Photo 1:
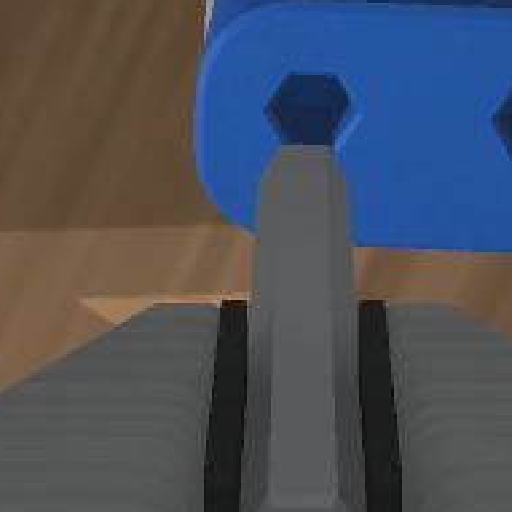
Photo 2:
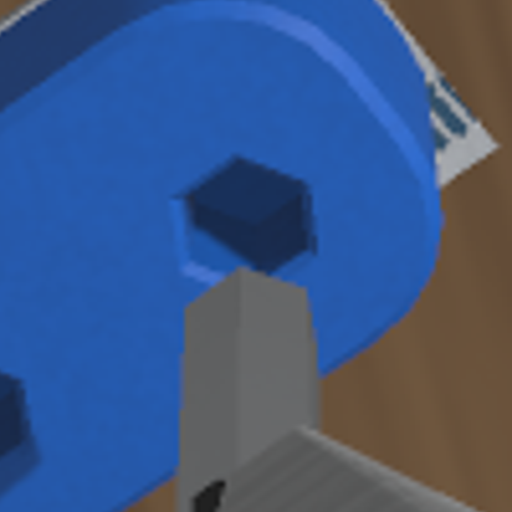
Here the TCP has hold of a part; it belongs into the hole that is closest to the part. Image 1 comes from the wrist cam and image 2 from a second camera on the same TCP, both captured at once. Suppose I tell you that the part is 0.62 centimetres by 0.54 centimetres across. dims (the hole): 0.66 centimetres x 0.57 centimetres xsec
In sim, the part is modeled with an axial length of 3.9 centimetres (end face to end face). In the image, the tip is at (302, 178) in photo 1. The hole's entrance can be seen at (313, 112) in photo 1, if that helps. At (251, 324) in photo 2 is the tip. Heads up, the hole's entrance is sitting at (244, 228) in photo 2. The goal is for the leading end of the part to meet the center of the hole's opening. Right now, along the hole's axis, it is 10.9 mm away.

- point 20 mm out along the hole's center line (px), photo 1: (310, 245)
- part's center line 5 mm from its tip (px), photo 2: (251, 382)
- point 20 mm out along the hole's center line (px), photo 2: (236, 433)
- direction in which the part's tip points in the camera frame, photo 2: [0.00, -0.37, 0.93]
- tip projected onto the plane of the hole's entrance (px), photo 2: (255, 221)
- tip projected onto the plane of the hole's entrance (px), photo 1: (305, 112)
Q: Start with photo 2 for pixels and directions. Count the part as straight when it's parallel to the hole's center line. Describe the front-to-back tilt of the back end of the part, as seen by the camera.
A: Leaning away from the camera
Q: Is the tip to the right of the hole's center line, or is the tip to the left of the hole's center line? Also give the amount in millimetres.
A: 0 mm
